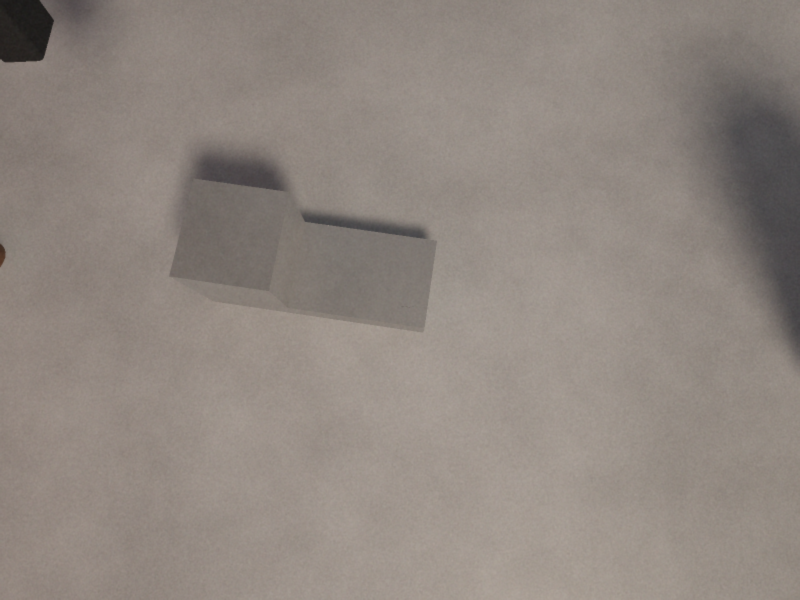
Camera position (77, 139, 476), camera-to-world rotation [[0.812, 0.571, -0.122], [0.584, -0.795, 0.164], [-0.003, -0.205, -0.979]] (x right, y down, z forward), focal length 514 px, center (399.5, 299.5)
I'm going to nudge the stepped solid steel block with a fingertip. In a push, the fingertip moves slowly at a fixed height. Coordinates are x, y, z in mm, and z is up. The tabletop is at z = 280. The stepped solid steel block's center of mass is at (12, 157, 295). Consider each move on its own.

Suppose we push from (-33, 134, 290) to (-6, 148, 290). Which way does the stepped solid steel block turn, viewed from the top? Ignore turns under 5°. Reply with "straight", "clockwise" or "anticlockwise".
straight

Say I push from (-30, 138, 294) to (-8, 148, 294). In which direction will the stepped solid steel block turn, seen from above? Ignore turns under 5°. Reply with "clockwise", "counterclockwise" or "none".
none

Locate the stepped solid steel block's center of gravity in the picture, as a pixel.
(286, 260)

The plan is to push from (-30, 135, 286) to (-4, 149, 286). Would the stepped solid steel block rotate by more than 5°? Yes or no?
No

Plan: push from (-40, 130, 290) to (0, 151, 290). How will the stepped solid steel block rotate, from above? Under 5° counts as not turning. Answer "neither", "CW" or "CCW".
neither
